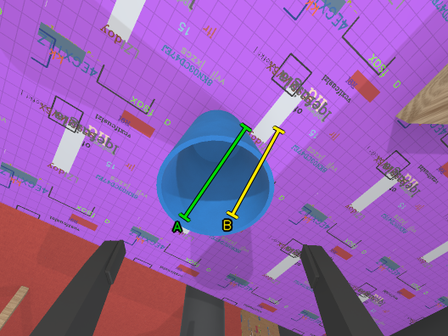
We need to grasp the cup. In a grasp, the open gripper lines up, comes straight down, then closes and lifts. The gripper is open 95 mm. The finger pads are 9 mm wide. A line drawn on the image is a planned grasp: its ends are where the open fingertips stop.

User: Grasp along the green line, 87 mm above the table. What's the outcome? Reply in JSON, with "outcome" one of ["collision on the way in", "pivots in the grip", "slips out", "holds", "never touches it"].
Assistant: {"outcome": "holds"}
